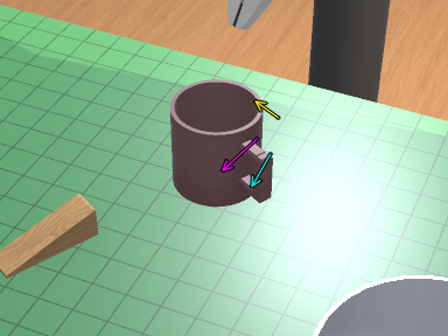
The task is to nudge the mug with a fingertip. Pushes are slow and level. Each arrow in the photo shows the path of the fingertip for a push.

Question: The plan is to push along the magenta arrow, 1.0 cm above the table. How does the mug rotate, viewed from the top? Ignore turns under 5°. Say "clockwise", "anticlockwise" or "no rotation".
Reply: no rotation
